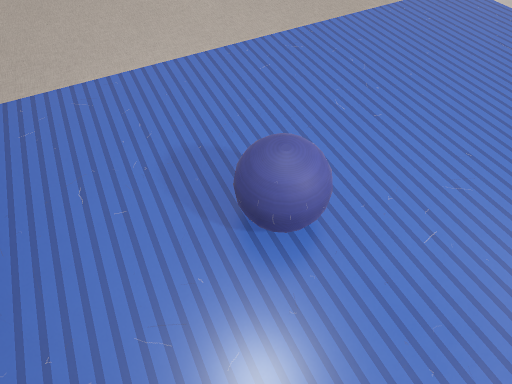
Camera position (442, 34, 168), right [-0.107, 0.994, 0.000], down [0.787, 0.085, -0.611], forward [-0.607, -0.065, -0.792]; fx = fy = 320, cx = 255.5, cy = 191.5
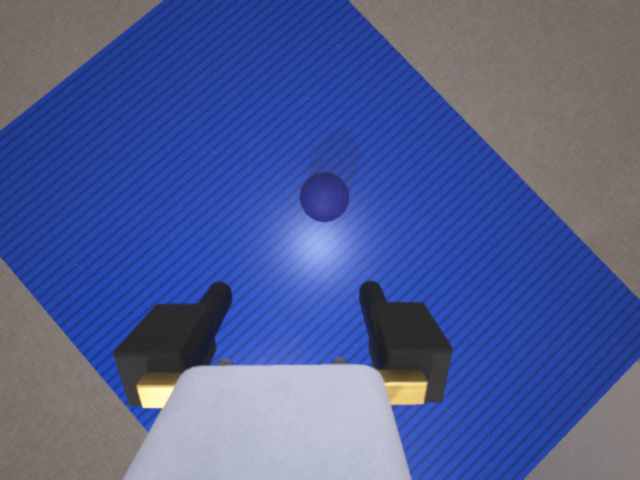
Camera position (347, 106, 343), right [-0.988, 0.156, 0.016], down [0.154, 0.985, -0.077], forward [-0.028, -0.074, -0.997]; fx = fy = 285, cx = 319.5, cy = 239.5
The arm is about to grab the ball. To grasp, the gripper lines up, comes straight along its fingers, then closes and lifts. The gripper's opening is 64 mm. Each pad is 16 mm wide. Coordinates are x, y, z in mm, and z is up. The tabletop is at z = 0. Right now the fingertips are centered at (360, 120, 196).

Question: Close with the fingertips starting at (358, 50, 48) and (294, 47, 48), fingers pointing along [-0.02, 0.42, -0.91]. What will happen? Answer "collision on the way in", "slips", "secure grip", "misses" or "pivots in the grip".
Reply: slips
